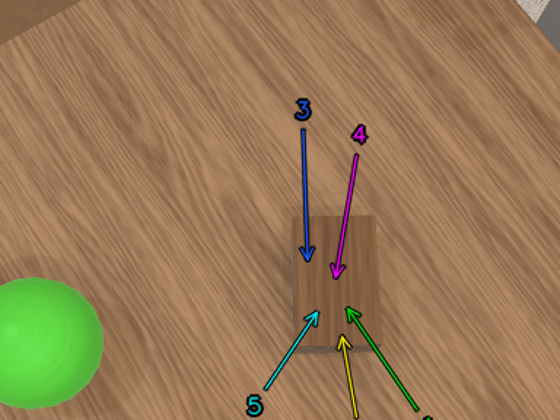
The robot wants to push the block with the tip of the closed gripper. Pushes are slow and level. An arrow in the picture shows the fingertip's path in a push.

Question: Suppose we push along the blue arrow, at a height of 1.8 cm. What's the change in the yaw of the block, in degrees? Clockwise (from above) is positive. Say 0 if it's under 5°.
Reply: -19
